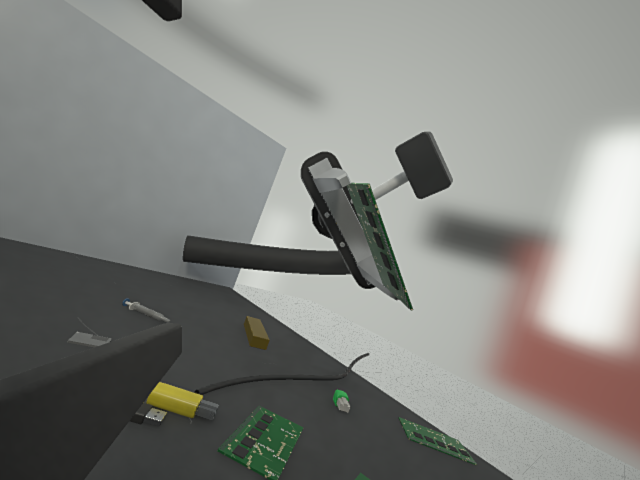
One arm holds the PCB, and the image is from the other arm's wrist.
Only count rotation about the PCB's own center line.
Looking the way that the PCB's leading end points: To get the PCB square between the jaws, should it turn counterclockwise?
no

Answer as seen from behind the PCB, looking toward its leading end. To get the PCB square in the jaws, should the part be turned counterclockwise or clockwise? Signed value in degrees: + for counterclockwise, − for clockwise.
-5
